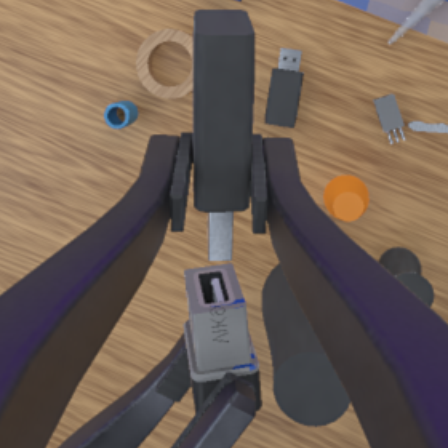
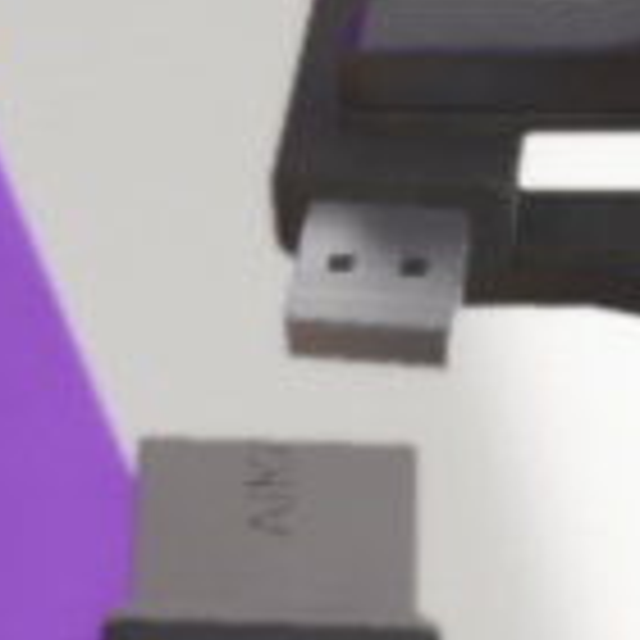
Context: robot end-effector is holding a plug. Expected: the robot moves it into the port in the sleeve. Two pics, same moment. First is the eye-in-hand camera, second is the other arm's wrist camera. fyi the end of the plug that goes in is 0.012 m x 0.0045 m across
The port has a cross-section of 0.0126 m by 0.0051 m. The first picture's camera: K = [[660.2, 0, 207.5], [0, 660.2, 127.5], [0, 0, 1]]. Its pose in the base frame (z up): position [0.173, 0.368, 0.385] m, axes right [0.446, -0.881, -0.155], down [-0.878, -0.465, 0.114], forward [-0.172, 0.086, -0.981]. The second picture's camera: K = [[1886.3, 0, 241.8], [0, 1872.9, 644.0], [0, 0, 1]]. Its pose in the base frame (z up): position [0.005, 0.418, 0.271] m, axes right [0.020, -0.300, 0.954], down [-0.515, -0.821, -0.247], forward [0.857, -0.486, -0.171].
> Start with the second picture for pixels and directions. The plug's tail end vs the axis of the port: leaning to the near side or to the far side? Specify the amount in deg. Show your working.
Tip at [367, 345]
20 mm back along its center line: [403, 150]
If it were straight, that would be at [369, 131]
The difference has a component of 16.0 px to the far side
At about 8.96 px/mm, that's 16.0 / 8.96 = 1.8 mm
Its tail end leans asin(1.8 / 20) = 5° that way, so its tip points to the near side
Final answer: Far side, 5°
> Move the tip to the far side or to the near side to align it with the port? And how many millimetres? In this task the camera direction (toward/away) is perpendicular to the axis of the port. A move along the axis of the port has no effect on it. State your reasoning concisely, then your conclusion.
The second picture: tip at [367, 345], port at [276, 483]
The first picture: tip at [218, 243], port at [213, 287]
Let g be the gap along the axis, d the offset away from the second picture's camera, and s the offset to the right in the second picture
s ≈ 6.1 mm
In the second picture it looks 10.1 mm out along the axis: 0.85 g - 0.52 d + 0.01 s = 10.1
In the first picture it looks 1.9 mm across the axis (right is positive): 1.0 d + 0.06 s = 1.9
Solving: g = 12.7 mm, d = 1.5 mm
Final answer: Near side, 1.5 mm
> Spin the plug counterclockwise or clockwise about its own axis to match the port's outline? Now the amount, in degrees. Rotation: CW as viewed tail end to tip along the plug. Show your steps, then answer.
Across its tip, its midline runs from [284, 339] to [450, 351]
Matched to the port, that would run from [284, 334] to [450, 356]
So it's rolled about 5° clockwise
Final answer: Counterclockwise, 5°
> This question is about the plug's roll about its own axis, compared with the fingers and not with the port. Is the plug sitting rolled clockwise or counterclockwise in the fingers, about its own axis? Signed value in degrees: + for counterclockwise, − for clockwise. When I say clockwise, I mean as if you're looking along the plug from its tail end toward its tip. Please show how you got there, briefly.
Across its tip, its midline runs from [284, 339] to [450, 351]
Square in the fingers, that would run from [285, 343] to [450, 347]
So it's rolled about 4° counterclockwise
Final answer: 4
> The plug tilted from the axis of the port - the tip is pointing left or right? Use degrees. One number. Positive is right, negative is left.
-8
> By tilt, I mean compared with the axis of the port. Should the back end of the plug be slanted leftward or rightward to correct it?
It should be slanted leftward.
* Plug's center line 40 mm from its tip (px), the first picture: [222, 44]
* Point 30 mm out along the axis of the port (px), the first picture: [199, 150]
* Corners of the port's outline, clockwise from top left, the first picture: [197, 274], [221, 270], [230, 300], [204, 304]
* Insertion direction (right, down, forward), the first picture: [0.09, 0.96, 0.28]
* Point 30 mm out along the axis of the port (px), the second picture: [288, 144]
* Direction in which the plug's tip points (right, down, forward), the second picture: [-0.17, 0.84, -0.52]
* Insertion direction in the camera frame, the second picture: [-0.04, 0.89, -0.45]
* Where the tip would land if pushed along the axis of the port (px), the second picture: [365, 496]
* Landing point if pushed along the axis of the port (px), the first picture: [224, 301]
